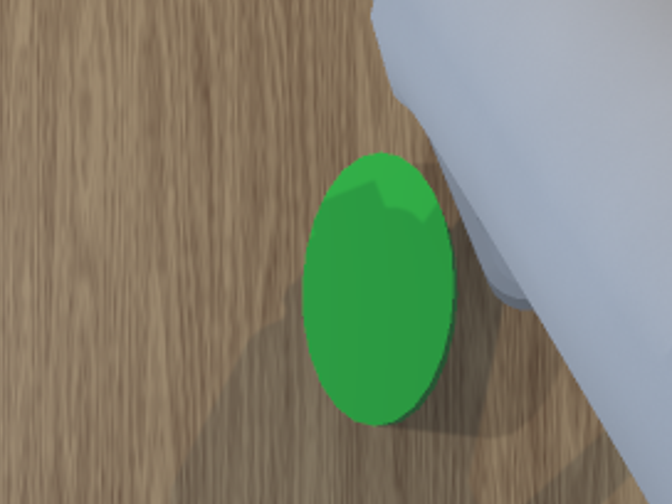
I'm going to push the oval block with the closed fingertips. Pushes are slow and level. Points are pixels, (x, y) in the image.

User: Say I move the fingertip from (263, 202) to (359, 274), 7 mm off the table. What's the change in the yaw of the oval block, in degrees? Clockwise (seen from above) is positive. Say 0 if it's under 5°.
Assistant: 0
